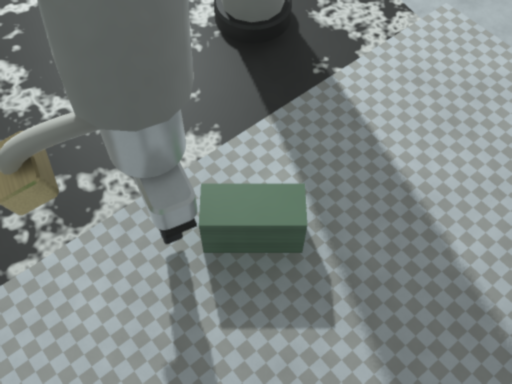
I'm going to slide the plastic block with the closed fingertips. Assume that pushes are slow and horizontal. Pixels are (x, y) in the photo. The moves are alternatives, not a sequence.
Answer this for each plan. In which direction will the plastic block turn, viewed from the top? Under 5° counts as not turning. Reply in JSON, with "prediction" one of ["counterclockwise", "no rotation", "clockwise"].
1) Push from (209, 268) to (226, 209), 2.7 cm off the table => {"prediction": "clockwise"}
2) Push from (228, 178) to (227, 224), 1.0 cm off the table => {"prediction": "counterclockwise"}
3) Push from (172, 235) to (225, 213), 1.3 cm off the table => {"prediction": "clockwise"}
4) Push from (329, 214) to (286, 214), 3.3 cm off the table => {"prediction": "no rotation"}
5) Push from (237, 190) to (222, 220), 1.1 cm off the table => {"prediction": "counterclockwise"}
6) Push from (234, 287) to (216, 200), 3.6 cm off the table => {"prediction": "clockwise"}
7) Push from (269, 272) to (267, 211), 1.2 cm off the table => {"prediction": "counterclockwise"}
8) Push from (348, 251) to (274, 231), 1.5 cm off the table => {"prediction": "no rotation"}
